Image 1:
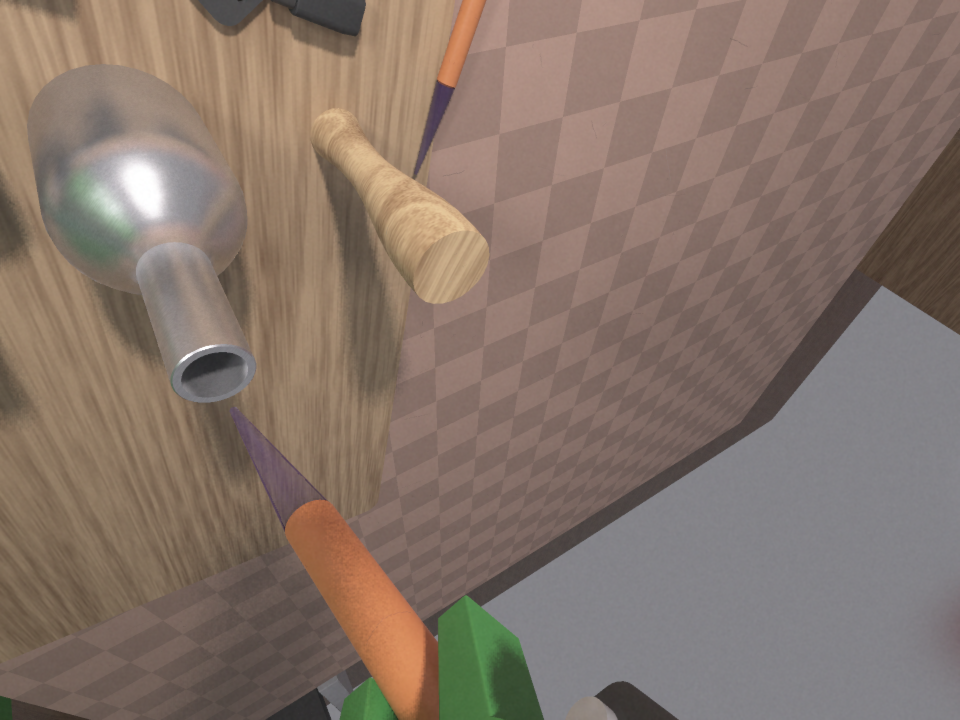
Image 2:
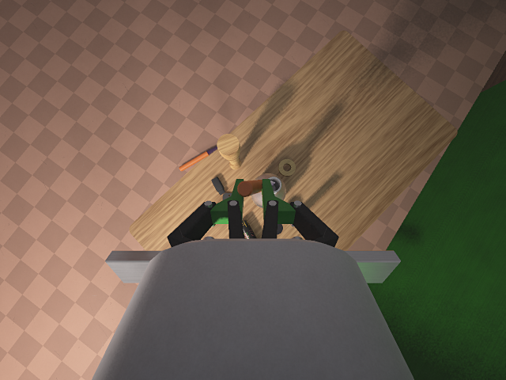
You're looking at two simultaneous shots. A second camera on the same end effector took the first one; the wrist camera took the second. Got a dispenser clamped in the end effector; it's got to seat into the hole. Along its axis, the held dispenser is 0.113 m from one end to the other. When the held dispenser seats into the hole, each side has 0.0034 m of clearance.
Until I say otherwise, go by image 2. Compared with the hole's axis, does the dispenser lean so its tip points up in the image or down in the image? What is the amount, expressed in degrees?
up, 10 degrees
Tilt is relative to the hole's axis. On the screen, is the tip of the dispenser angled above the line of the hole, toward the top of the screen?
Yes
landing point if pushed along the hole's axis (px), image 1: [219, 374]
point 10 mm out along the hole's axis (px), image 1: [225, 401]
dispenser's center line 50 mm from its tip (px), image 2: [265, 184]
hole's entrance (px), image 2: [273, 184]
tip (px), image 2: [274, 182]
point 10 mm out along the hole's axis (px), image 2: [274, 183]
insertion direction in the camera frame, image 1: [-0.52, -0.66, 0.53]
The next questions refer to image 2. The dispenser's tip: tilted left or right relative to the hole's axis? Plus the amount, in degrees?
right, 16 degrees
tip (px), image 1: [233, 410]
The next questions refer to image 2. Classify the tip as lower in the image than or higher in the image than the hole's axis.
higher
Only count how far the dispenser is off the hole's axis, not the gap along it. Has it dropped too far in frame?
No
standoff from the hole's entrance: 13.5 mm
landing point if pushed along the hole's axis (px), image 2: [273, 184]
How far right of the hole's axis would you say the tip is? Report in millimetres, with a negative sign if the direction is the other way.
-0.7
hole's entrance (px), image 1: [215, 375]
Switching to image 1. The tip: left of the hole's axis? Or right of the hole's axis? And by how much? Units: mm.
right, 0.9 mm
